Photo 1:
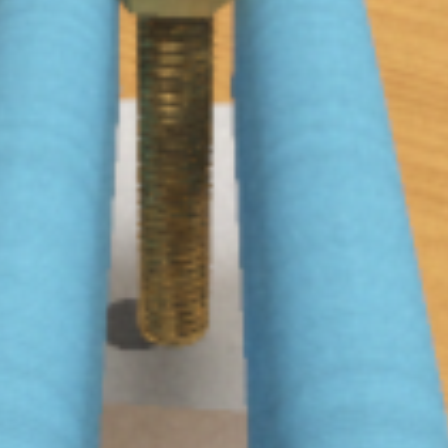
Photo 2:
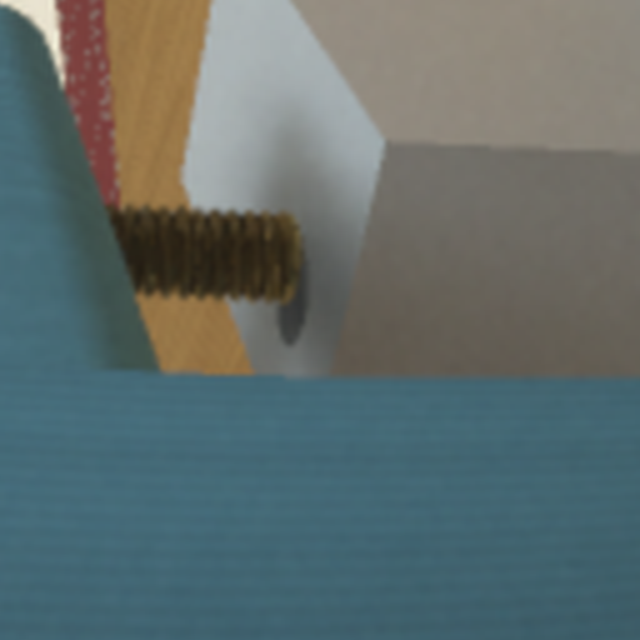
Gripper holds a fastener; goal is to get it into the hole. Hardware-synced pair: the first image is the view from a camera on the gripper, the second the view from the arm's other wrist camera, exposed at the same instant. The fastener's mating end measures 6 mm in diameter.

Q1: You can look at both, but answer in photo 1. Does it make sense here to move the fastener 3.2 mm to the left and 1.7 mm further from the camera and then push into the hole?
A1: Yes. It's already straight, so go ahead.
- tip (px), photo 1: (173, 326)
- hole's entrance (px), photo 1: (135, 323)
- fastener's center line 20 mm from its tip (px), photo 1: (174, 129)
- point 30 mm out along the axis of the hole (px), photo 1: (131, 19)
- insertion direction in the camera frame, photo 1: [0.01, 0.90, 0.44]
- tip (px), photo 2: (289, 258)
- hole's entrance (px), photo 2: (292, 294)
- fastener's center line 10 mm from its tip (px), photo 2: (132, 250)
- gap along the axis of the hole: 1.2 mm
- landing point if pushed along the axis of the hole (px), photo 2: (307, 259)
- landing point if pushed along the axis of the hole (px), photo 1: (173, 336)
